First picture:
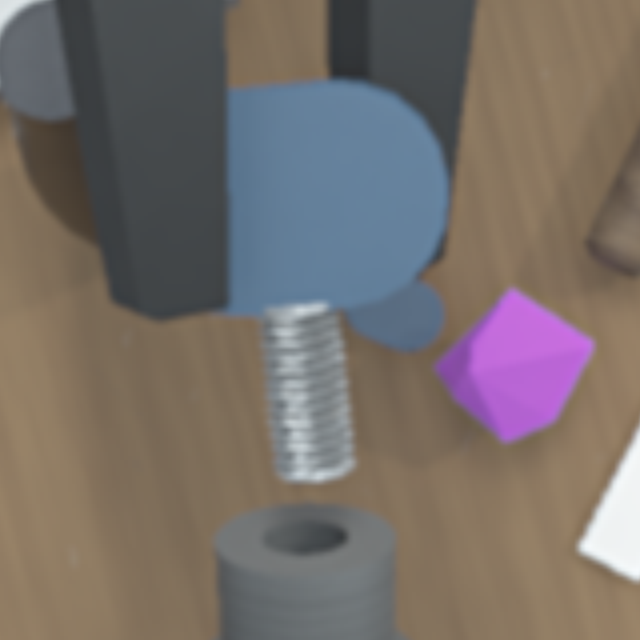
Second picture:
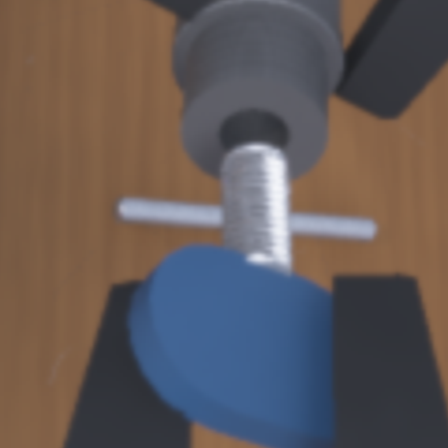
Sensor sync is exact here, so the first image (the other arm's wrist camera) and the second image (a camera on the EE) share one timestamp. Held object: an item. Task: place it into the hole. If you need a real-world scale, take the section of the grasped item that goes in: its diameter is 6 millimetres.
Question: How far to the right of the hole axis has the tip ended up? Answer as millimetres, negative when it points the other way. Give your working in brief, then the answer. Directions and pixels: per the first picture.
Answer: Tip at (314, 469), hole at (305, 537)
Gap along the axis ≈ 6.2 mm
Pushed straight in, it lands at (316, 547)
Its miss has a component of 11.3 px to the right
Scale that way ≈ 13.47 px/mm
Offset = 11.3 / 13.47 = 0.8 mm
=> 0.8

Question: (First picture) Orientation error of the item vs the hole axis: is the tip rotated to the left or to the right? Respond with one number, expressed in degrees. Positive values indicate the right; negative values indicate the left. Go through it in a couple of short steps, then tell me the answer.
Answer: Tip at (314, 469)
20 mm back along its center line: (287, 196)
If it were straight, that would be at (309, 197)
The difference has a component of 22.0 px to the left
At about 14.54 px/mm, that's 22.0 / 14.54 = 1.5 mm
Its rear end leans asin(1.5 / 20) = 4° that way, so its tip points to the right
=> 4

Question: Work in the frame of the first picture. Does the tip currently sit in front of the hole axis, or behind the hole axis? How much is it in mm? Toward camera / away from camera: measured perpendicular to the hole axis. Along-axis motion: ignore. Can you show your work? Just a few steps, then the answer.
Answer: The first picture: tip at (314, 469), hole at (305, 537)
The second picture: tip at (254, 165), hole at (254, 135)
Let g be the gap along the axis, d the offset away from the first picture's camera, and s the offset to the right in the first picture
s ≈ 0.8 mm
In the first picture it looks 4.9 mm out along the axis: 0.92 g + 0.4 d = 4.9
In the second picture it looks 0.1 mm across the axis (right is positive): -0.46 d - 0.89 s = 0.1
Solving: g = 6.1 mm, d = -1.8 mm
=> in front, 1.8 mm

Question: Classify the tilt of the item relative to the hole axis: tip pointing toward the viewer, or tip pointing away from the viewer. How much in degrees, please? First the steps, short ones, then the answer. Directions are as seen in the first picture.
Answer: If it were straight, the item would be seen about 69° from end-on
It's seen about 71° from end-on
Its rear end leans 71 - 69 = 2° away from the viewer, so its tip points toward the viewer
=> toward, 2 deg
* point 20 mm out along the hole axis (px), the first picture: (298, 277)
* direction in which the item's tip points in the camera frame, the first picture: [0.08, 0.93, 0.35]
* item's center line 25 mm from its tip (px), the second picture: (260, 405)
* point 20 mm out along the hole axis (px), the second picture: (247, 299)
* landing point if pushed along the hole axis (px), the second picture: (256, 118)
